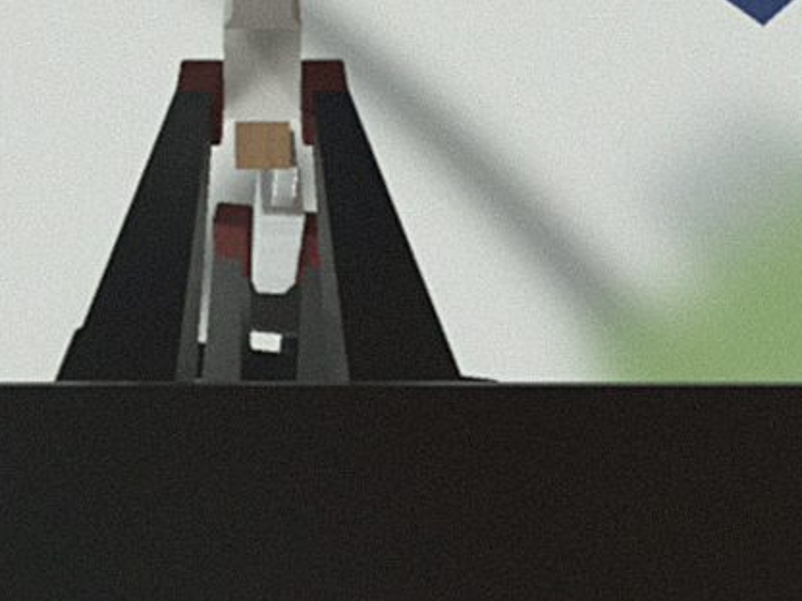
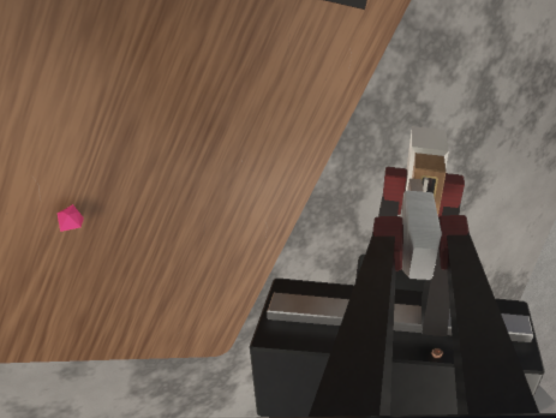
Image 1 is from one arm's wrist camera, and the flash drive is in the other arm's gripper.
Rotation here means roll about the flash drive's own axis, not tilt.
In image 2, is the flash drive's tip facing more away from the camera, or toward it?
Away
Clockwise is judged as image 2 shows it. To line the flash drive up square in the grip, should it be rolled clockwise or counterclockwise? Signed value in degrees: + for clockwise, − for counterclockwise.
-9
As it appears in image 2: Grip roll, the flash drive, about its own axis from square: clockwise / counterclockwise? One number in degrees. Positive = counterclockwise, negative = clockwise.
-9
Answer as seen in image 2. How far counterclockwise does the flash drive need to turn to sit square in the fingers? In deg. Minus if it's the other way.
+9
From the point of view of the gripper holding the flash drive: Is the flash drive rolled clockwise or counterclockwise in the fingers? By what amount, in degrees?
9° clockwise
